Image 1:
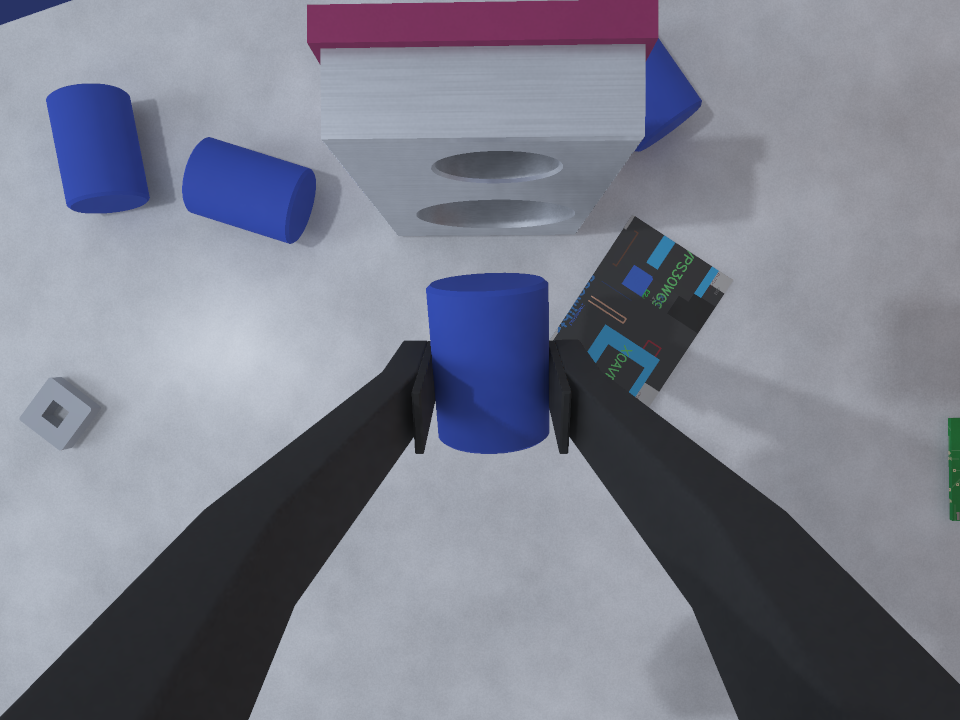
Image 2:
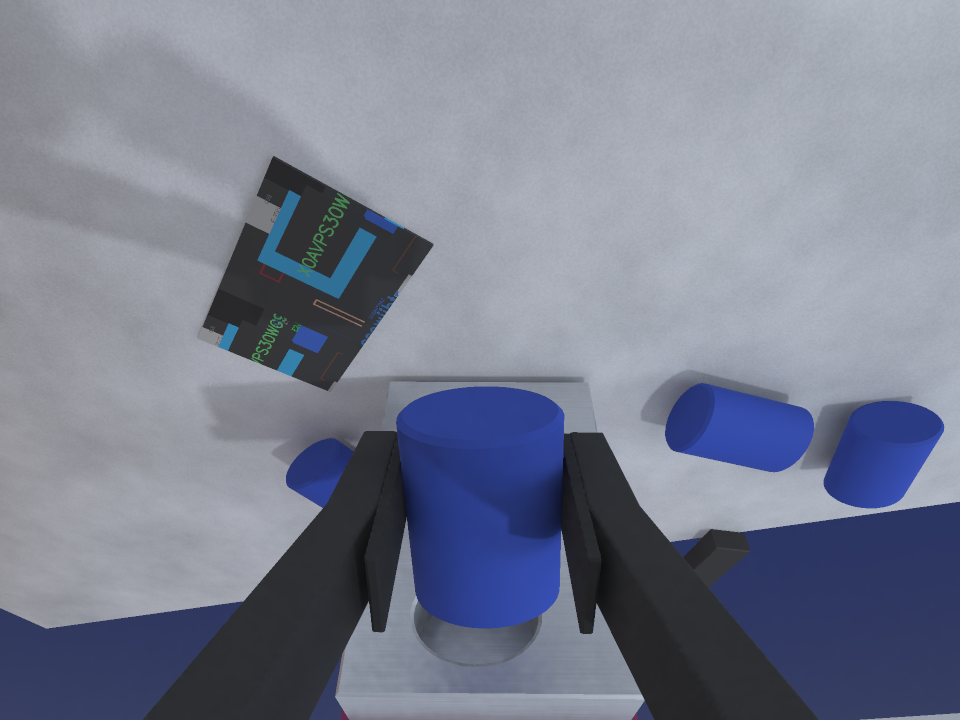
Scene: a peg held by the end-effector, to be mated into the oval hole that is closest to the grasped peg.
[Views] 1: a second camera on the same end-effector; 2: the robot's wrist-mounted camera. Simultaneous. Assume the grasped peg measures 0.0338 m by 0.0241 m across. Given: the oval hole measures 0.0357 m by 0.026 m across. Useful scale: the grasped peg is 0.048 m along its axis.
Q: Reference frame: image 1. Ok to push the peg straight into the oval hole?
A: No. Tilt the peg's back end 2° left and 20° towards the camera, pivoting on its leading end. Shift the peg 2.9 mm right and 7.3 mm away from the camera. Then slide it straight in.
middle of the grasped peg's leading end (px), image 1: (486, 281)
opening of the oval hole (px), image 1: (496, 168)
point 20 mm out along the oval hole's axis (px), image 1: (497, 238)
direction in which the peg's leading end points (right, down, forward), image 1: [-0.05, -0.93, -0.36]
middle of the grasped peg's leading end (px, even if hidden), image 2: (487, 588)
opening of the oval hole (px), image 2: (476, 613)
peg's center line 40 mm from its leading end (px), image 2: (481, 443)
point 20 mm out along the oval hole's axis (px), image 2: (475, 582)
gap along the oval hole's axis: 33.2 mm
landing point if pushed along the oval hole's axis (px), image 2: (486, 640)
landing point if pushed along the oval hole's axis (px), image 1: (486, 159)
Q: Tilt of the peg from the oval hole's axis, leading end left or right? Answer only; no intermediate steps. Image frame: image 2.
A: right
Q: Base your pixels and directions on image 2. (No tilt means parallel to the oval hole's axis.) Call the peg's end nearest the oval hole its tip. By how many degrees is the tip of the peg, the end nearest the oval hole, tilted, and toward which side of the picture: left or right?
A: 2° to the right
